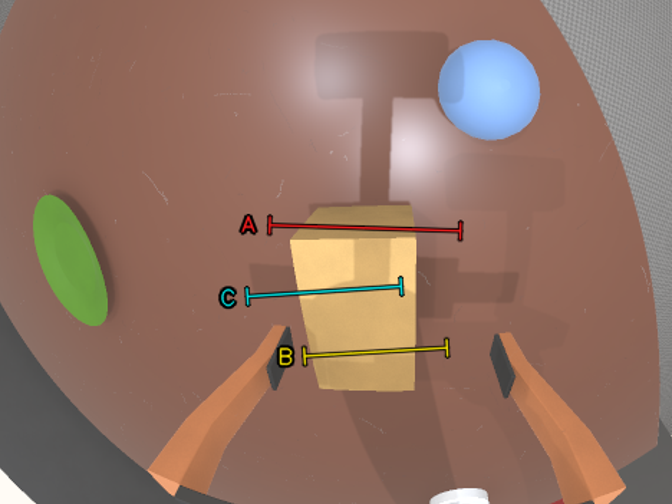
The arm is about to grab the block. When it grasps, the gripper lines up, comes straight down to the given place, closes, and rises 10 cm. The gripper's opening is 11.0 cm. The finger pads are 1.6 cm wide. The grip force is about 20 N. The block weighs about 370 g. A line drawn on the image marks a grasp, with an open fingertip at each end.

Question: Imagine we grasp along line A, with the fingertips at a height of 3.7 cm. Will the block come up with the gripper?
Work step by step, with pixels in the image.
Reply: Open fingertips: [269, 225] and [460, 230]
Way in: clear.
The fingers overlap it by 2.3 cm from their tips.
Width at the pads: 6.2 cm
Once gripped, the pads press on it head-on.
Weight: about 370 g
Center of mass: [364, 299], 5.1 cm horizontally from the middle of where it's gripped
The pads can hold that.
Answer: Yes
